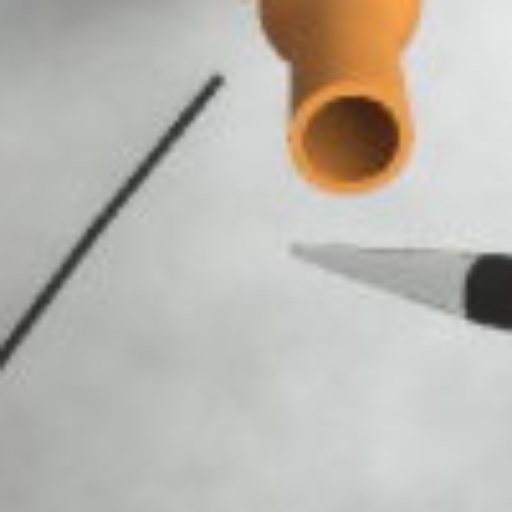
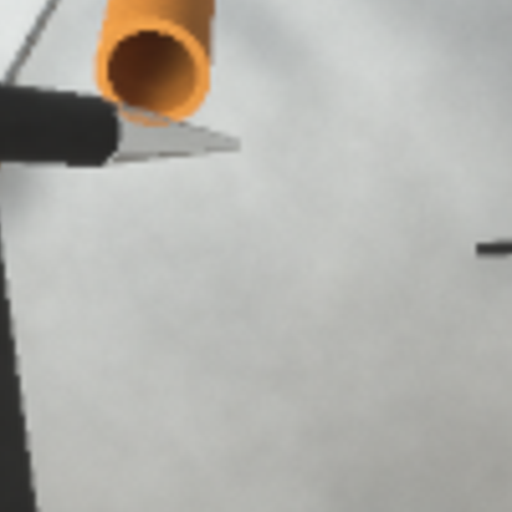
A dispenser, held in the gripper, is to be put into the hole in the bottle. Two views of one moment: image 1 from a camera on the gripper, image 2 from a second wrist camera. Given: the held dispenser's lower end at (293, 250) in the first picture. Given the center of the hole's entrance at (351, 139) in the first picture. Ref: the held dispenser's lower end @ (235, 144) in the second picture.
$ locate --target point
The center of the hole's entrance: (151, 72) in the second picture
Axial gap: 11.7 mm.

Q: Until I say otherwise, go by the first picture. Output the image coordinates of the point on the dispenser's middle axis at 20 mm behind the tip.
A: (386, 268)
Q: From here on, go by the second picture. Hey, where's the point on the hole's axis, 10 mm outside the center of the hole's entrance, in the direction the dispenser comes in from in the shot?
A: (147, 104)
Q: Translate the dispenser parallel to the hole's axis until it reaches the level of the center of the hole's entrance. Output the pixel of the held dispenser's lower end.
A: (236, 105)
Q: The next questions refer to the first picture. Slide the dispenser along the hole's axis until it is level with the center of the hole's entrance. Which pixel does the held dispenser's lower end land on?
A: (293, 210)
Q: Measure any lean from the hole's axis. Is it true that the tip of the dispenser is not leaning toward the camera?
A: Yes
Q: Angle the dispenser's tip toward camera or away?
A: toward
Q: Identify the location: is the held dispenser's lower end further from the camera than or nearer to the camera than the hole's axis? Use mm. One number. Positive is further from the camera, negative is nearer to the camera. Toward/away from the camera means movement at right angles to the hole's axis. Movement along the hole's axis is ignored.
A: 9
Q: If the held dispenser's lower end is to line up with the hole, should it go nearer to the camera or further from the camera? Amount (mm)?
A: 9 mm nearer
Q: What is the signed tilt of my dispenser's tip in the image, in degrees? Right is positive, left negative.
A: -31°
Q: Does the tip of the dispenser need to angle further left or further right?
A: Further right
